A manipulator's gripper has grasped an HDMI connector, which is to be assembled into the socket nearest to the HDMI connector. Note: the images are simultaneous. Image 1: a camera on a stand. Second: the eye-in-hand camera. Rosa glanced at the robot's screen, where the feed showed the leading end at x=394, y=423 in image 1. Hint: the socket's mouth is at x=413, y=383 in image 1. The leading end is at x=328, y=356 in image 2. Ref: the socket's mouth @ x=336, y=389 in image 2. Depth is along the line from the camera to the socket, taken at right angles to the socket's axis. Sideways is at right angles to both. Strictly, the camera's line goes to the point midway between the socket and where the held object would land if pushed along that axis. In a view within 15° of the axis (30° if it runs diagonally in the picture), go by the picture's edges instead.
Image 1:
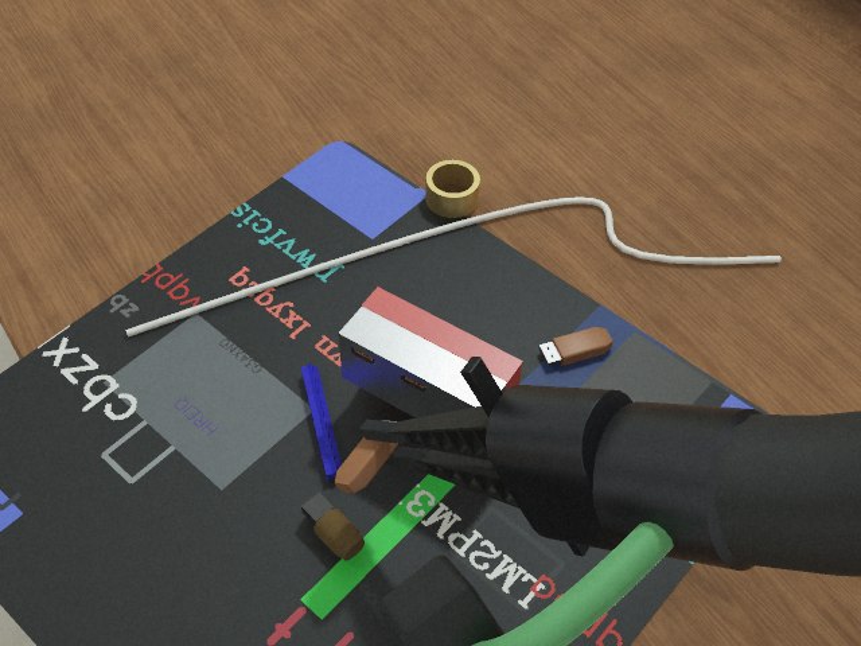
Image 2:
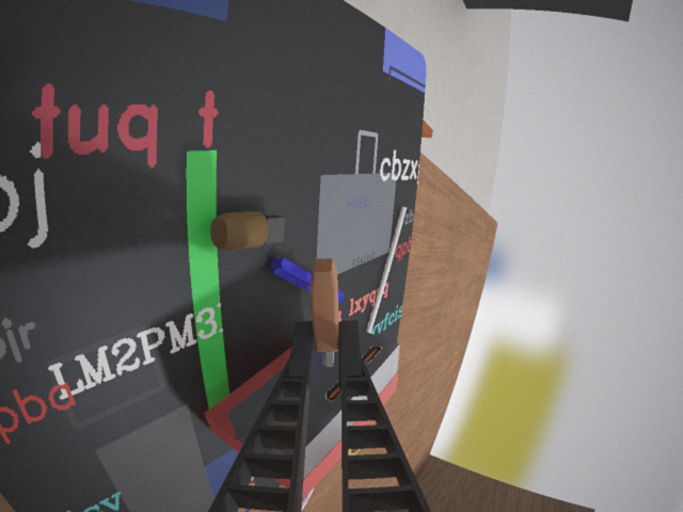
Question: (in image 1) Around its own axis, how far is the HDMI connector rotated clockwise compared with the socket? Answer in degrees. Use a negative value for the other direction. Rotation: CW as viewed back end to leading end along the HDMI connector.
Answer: -35
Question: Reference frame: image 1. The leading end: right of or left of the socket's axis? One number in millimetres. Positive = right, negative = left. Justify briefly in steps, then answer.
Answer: Leading end at x=394, y=423, socket at x=413, y=383
Gap along the axis ≈ 26.2 mm
Pushed straight in, it lands at x=422, y=388
Its miss has a component of 9.4 px right
Scale that way ≈ 1.92 px/mm
Offset = 9.4 / 1.92 = 4.9 mm
Final answer: 4.9
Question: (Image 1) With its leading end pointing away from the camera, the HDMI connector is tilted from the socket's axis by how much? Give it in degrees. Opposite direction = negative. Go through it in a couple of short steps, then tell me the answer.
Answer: If it were straight, the HDMI connector would be seen about 64° from end-on
It's seen about 64° from end-on
Its back end leans 64 - 64 = 0°
Final answer: 0
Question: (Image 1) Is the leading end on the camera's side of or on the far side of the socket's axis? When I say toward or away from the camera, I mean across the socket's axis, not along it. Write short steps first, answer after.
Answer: Image 1: leading end at x=394, y=423, socket at x=413, y=383
Image 2: leading end at x=328, y=356, socket at x=336, y=389
Let g be the gap along the axis, d the offset away from image 1's camera, and s the offset to the right in image 1
s ≈ 4.9 mm
In image 1 it looks 21.8 mm out along the axis: 0.88 g + 0.47 d = 21.8
In image 2 it looks -2.8 mm across the axis (right is positive): -0.54 d - 0.84 s = -2.8
Solving: g = 26.1 mm, d = -2.4 mm
Final answer: camera's side
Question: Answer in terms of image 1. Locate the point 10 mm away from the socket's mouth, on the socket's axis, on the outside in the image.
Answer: x=402, y=397
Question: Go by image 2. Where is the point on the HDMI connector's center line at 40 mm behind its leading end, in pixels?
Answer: x=323, y=273
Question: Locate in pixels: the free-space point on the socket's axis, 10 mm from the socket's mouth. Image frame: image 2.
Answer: x=336, y=375
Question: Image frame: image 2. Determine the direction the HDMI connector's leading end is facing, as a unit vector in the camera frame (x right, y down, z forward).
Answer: [0.03, 0.91, 0.42]
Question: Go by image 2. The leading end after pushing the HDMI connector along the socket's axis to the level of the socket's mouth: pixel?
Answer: x=331, y=397
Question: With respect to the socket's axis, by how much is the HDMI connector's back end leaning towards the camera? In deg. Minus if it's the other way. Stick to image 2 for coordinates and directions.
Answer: 0
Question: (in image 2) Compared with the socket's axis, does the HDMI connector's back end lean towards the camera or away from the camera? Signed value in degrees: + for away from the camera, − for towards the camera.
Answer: 0
